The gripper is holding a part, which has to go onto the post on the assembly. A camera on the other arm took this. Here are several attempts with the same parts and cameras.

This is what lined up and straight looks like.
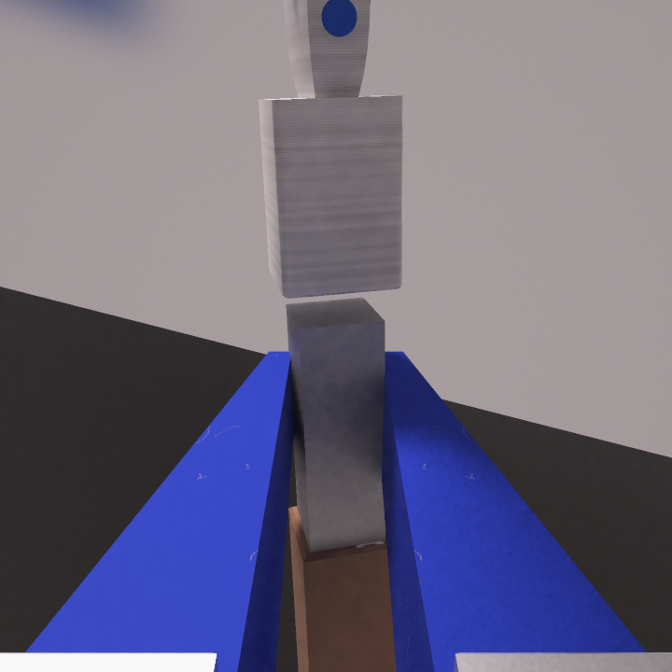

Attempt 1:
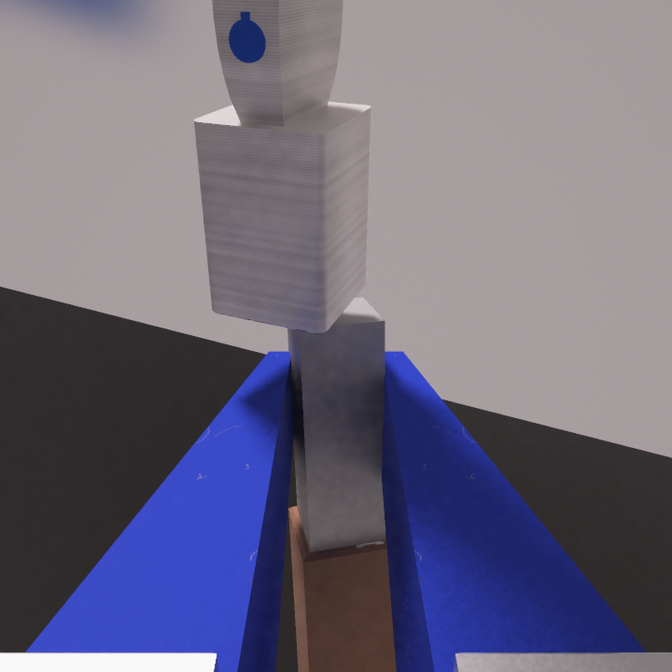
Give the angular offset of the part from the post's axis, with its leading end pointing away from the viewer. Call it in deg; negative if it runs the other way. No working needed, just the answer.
10
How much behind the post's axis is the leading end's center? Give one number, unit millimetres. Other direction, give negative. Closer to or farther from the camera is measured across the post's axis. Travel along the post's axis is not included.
-4.8
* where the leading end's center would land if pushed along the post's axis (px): [293, 324]
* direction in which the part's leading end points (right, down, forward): [-0.01, 0.87, 0.50]

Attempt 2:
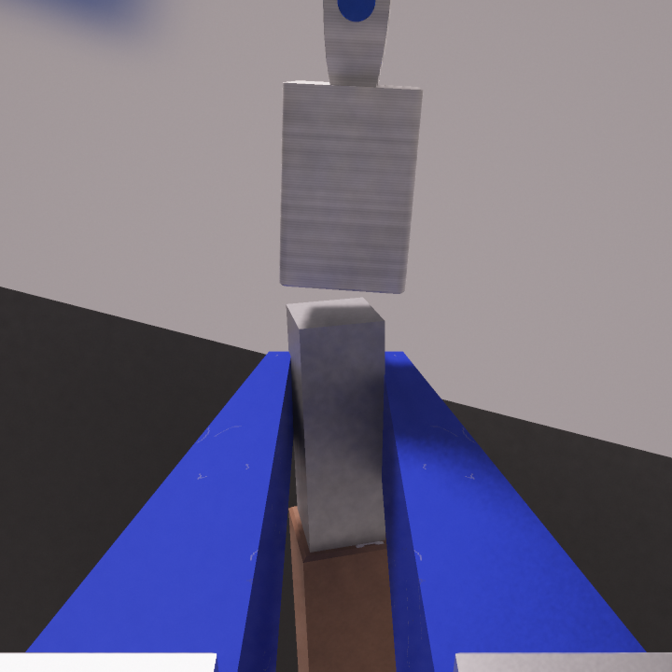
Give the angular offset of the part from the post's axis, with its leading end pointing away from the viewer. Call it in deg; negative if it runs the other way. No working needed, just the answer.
2
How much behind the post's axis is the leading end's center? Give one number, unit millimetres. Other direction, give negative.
-2.6
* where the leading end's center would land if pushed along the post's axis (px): [346, 317]
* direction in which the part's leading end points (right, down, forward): [-0.05, 0.93, 0.37]

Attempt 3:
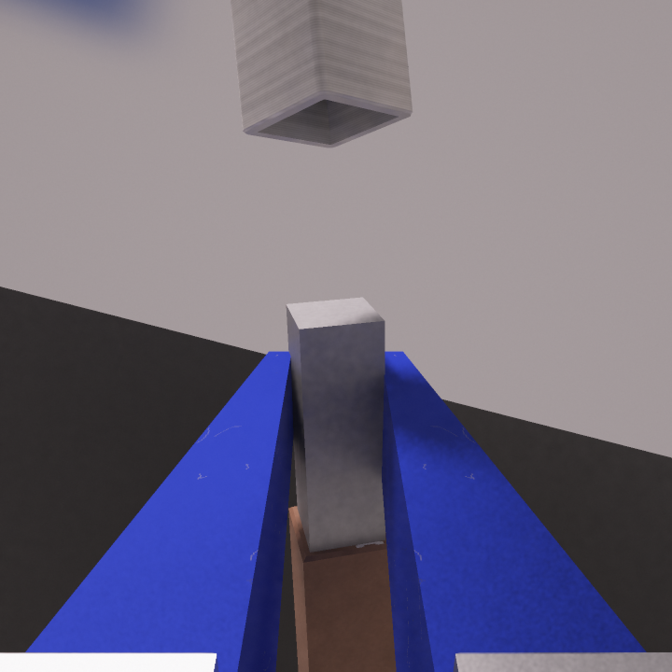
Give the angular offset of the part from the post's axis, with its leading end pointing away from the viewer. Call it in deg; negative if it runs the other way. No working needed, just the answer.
-20
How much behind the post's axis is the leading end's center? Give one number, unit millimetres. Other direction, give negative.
-2.3
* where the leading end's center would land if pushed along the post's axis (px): [333, 317]
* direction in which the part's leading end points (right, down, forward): [0.10, 1.00, -0.01]
